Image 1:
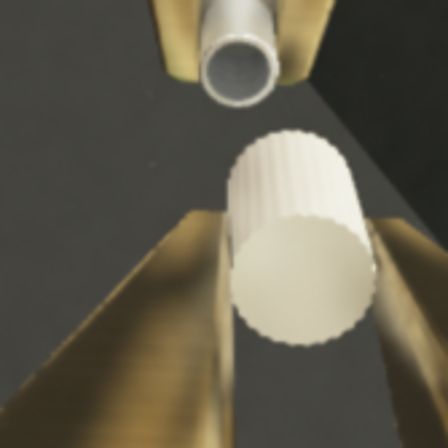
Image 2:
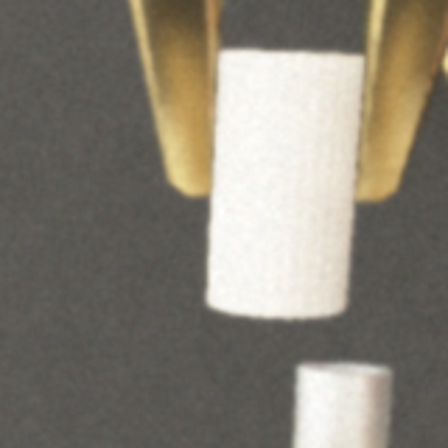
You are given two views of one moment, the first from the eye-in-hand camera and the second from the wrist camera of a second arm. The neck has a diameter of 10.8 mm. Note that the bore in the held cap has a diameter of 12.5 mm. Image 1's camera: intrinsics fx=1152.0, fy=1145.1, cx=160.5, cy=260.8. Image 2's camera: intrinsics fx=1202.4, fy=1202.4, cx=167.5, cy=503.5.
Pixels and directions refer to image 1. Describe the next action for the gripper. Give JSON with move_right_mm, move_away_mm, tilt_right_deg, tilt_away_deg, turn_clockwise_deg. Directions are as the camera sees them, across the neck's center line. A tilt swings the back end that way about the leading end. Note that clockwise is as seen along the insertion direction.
{"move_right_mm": -5.9, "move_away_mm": -15.6, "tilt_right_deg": -1, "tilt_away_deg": 6, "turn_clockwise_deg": 0}

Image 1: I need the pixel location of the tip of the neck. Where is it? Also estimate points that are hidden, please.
(238, 71)

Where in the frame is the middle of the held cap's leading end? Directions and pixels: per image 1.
(289, 188)

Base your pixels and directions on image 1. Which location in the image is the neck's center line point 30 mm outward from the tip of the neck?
(240, 170)

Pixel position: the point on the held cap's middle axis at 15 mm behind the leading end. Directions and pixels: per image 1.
(295, 231)

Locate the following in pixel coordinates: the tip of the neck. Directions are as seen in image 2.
(345, 368)

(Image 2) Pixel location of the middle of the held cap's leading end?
(276, 304)

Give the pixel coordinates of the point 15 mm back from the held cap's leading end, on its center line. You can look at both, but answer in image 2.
(283, 181)

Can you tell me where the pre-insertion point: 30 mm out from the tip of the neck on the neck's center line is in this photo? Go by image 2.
(364, 95)

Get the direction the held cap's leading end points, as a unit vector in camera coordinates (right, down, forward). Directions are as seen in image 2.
[-0.03, 0.94, 0.34]

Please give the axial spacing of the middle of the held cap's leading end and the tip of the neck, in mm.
6.1

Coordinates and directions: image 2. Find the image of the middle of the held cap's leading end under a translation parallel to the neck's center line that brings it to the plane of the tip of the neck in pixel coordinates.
(273, 352)

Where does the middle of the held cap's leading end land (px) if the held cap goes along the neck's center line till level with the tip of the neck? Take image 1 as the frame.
(287, 169)
